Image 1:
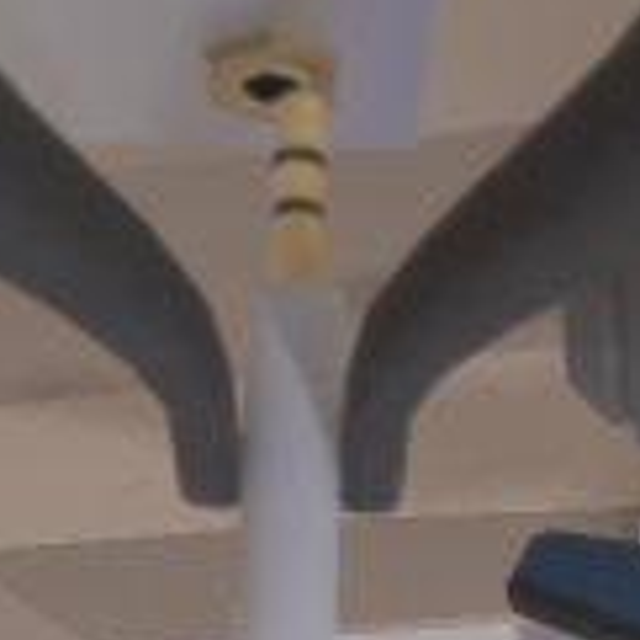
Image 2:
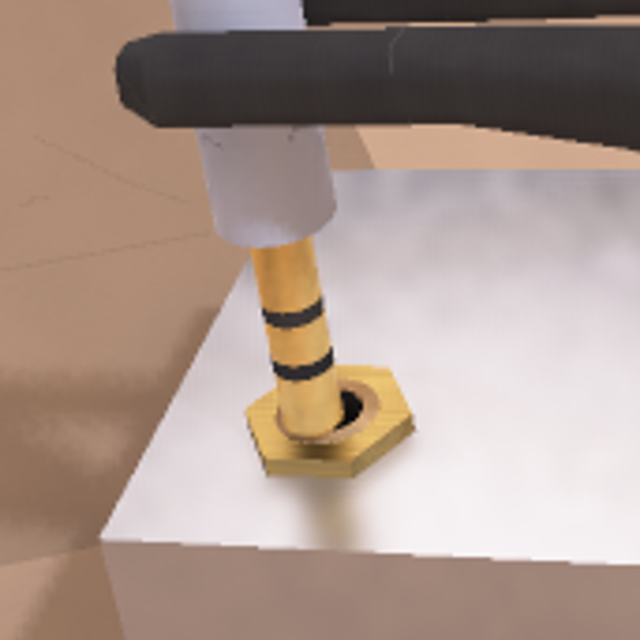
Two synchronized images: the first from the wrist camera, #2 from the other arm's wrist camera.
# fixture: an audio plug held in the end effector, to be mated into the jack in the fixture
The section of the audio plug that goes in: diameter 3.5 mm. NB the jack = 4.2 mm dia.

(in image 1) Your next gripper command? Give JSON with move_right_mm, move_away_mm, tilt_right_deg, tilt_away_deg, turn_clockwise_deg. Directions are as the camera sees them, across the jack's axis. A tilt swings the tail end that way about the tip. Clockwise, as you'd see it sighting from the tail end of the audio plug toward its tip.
{"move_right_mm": -2.0, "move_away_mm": -0.1, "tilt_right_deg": 1, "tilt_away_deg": 1, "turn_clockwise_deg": 0}
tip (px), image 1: (301, 98)
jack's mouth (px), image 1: (271, 87)
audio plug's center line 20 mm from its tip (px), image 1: (292, 387)
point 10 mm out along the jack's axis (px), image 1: (270, 233)
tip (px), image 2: (314, 424)
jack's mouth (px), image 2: (327, 411)
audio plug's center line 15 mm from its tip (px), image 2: (272, 198)
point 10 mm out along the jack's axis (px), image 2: (297, 267)
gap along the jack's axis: 0.06 cm
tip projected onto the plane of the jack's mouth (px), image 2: (316, 433)
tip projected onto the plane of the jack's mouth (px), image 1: (301, 88)
